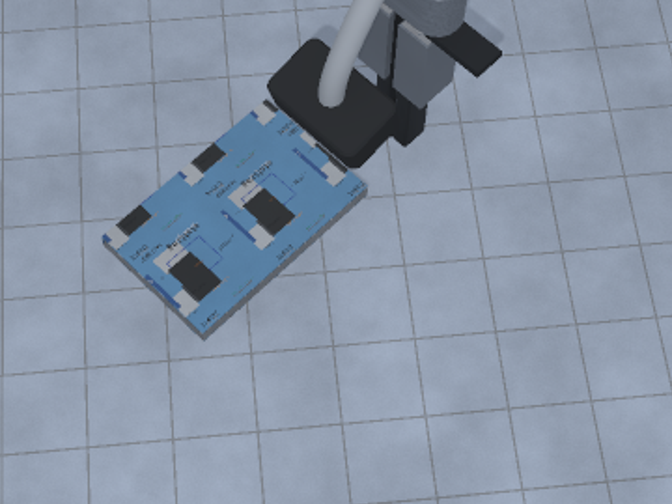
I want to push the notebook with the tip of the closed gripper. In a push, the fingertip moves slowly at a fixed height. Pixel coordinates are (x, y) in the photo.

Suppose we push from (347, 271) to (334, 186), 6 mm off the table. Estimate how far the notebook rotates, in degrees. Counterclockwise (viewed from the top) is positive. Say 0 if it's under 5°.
20

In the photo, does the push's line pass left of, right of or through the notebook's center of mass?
Right of it

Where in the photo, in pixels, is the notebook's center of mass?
(236, 215)
